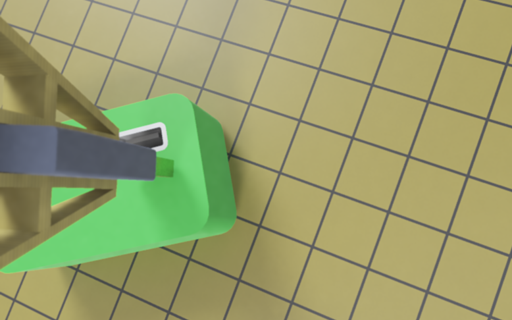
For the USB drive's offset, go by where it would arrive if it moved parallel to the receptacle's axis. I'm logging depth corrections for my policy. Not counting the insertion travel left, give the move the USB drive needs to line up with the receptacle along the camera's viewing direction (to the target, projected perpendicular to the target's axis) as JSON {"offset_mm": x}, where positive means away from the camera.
{"offset_mm": 7}

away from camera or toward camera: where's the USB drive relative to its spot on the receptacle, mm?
toward camera, 7 mm

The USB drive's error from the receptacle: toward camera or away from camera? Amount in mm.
Toward camera, 7 mm.

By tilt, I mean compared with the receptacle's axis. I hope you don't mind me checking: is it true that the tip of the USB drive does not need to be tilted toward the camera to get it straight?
No

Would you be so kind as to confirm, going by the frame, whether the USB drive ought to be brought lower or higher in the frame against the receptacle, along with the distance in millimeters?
Higher, 6 mm

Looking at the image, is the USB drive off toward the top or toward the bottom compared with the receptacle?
It's off toward the bottom of the image.

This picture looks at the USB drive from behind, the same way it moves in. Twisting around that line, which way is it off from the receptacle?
Clockwise.

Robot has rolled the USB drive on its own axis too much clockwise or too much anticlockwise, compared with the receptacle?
clockwise

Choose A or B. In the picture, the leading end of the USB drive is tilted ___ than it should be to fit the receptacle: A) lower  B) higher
B

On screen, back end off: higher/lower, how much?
Lower, 4°

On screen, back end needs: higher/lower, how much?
Higher, 4°
